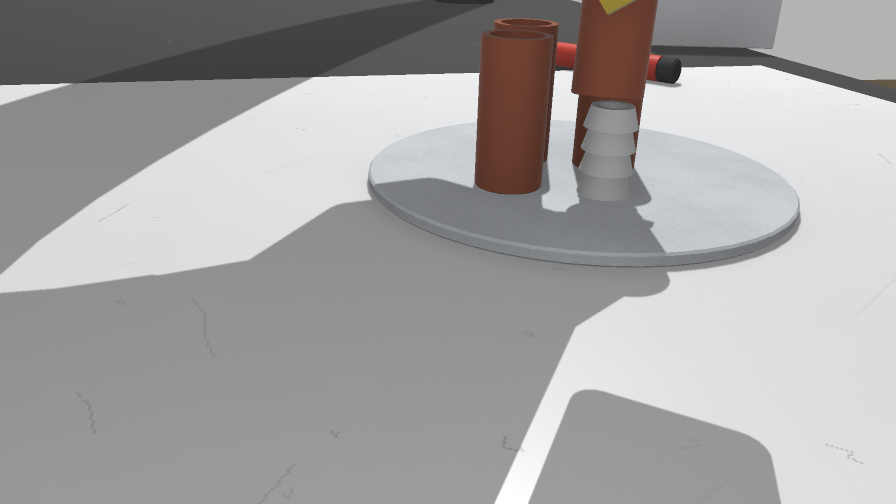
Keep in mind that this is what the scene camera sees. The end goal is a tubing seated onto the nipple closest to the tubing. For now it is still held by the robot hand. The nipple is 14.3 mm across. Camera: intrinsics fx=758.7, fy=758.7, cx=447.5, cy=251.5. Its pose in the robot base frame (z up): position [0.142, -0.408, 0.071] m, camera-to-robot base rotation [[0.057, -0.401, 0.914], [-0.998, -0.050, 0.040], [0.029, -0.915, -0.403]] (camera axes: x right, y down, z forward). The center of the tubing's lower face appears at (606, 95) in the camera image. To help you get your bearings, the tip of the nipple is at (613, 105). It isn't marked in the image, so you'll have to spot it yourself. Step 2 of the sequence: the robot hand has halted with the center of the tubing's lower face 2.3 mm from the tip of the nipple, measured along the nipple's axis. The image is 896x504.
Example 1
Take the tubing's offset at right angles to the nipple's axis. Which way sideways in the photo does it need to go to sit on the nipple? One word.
right
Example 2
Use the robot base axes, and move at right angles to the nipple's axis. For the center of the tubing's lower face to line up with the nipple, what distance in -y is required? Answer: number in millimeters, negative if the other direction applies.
1.8
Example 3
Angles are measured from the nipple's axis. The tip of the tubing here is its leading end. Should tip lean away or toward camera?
away
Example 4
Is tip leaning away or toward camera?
toward
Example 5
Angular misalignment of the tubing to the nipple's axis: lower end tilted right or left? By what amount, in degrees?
left, 1°
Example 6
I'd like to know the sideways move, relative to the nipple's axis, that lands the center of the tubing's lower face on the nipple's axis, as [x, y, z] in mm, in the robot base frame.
[-0.4, -1.8, 0.0]
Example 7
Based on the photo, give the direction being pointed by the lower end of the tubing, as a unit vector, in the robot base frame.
[-0.13, 0.04, -0.99]
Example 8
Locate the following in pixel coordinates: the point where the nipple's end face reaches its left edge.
(591, 103)
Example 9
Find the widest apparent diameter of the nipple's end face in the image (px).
44 px
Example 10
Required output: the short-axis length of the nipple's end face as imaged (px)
9 px
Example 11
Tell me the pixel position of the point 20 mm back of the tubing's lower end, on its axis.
(617, 14)
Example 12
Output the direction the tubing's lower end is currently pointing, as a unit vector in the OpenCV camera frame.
[-0.08, 0.95, 0.29]
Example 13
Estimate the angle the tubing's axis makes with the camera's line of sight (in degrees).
86°
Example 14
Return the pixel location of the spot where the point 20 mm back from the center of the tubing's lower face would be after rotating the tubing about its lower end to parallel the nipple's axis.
(616, 15)
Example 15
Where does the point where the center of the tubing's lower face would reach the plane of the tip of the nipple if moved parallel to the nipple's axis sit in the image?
(605, 104)
